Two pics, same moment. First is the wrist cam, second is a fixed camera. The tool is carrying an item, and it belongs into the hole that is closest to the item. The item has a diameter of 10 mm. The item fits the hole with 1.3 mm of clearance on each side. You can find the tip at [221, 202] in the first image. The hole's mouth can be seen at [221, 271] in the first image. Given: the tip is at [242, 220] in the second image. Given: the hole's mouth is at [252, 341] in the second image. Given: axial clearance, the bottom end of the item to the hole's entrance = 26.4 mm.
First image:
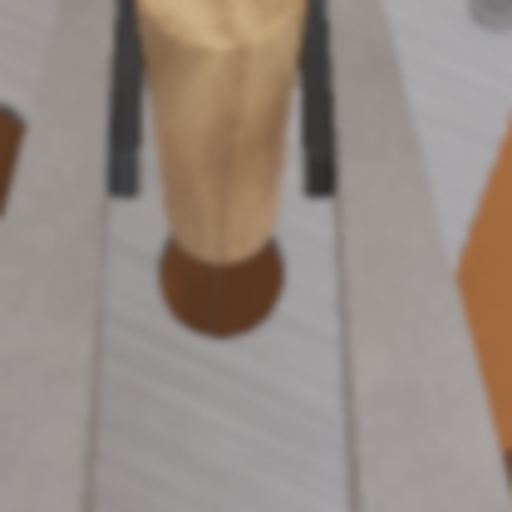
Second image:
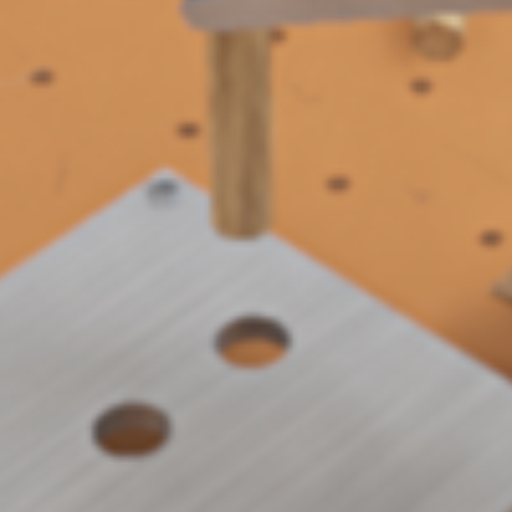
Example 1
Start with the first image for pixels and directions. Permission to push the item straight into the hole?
No. Shift the item 1 mm toward the bottom of the picture. Then push it straight in.
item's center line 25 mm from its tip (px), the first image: [221, 135]
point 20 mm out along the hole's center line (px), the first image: [221, 232]
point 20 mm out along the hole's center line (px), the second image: [250, 251]
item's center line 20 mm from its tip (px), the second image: [240, 124]
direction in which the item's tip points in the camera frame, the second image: [-0.11, 0.79, 0.60]
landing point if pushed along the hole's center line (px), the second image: [245, 339]
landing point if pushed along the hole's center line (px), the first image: [221, 258]
